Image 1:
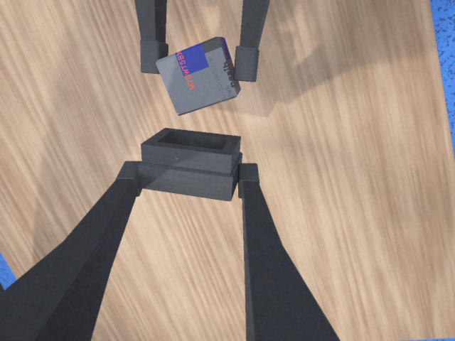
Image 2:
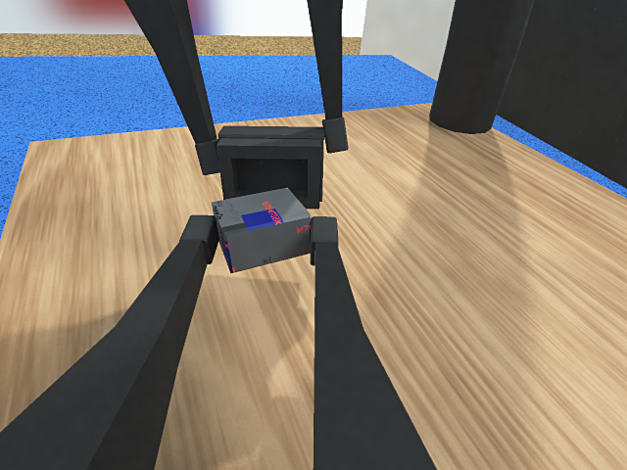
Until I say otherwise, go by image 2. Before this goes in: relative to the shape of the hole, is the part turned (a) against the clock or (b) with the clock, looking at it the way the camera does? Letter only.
a
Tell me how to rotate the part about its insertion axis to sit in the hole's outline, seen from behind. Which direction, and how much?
Clockwise, 2 degrees
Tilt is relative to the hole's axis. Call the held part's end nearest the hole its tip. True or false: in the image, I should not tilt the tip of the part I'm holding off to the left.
True
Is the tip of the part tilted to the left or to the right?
The tip is tilted to the left.
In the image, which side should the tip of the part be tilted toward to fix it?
Right
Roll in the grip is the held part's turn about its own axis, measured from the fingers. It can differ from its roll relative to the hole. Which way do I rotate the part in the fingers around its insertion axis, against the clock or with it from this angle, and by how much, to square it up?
With the clock, 3°
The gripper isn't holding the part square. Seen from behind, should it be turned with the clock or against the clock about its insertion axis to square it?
It should be turned with the clock.
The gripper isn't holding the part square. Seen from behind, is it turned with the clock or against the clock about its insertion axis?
It's turned against the clock.
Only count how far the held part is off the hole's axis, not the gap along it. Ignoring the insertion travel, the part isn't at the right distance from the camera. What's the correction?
Bring it closer to the camera.
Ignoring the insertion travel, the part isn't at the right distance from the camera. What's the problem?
It's too far from the camera.
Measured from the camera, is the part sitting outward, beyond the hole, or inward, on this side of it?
Outward
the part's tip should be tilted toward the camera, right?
yes
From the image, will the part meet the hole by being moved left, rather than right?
No
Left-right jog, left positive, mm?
-3.6 mm
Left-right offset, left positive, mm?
3.6 mm
